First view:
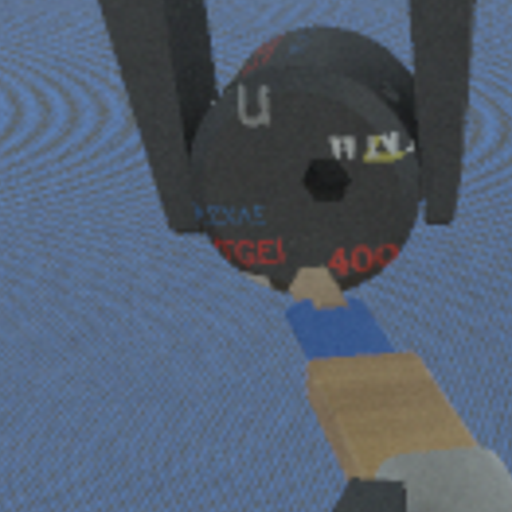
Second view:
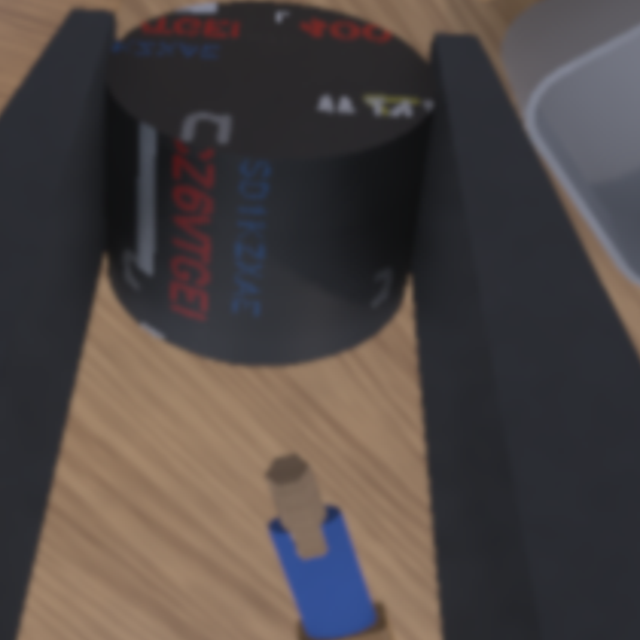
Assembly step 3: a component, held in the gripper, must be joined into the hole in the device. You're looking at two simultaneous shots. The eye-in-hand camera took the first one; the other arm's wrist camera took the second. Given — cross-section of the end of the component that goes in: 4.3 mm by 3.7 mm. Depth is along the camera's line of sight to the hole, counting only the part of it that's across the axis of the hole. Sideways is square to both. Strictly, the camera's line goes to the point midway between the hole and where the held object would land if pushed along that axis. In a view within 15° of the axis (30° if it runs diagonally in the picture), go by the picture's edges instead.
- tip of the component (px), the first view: [312, 286]
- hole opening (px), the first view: [326, 180]
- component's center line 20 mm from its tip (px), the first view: [360, 372]
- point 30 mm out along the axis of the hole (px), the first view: [280, 294]
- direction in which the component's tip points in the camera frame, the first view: [-0.24, -0.50, 0.83]
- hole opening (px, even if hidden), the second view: [288, 293]
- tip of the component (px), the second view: [286, 469]
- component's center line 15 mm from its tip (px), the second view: [326, 583]
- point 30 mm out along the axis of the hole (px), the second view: [265, 556]
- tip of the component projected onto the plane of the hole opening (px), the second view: [305, 273]
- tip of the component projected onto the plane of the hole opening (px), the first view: [342, 206]
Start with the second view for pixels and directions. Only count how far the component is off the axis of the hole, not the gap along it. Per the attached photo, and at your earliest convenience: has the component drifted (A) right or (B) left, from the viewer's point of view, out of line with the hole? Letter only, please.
A
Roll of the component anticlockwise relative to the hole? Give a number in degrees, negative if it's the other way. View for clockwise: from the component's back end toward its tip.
-5
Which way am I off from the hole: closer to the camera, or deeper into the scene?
Deeper into the scene.
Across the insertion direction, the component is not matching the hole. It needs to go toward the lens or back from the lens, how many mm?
Toward the lens, 3 mm.
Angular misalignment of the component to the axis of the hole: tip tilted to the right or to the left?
left
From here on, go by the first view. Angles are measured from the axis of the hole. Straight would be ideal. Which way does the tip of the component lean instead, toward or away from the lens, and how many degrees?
Away from the lens, 9°
